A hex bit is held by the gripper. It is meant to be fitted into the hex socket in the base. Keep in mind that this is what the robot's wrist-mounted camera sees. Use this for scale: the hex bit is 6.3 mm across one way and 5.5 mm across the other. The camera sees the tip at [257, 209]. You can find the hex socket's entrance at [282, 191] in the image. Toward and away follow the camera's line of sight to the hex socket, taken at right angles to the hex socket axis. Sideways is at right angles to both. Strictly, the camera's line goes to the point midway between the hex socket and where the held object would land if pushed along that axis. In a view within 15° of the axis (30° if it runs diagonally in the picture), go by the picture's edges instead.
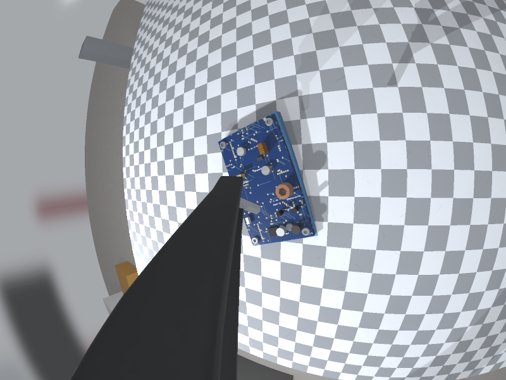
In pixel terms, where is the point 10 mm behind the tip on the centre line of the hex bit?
[247, 205]
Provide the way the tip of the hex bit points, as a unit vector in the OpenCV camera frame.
[0.60, 0.32, 0.73]
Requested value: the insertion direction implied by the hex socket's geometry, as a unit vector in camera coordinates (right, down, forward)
[0.49, -0.17, 0.85]
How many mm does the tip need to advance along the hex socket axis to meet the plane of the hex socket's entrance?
36.3 mm
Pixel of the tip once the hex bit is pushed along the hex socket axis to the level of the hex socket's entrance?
[279, 197]
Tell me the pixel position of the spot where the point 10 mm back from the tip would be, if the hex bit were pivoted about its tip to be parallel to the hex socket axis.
[248, 214]
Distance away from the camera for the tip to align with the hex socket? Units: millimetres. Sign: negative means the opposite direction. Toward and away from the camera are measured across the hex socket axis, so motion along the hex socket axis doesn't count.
-4.7
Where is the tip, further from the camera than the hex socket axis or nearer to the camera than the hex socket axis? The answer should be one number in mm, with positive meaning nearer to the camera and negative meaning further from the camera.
-4.7
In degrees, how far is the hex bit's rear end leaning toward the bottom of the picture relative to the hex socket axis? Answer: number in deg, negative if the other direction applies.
-30
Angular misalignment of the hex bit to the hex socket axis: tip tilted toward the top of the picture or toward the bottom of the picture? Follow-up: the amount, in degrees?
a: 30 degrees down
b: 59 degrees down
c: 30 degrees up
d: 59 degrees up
a
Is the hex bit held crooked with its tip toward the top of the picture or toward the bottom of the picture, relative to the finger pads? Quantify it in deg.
Down, 35 degrees
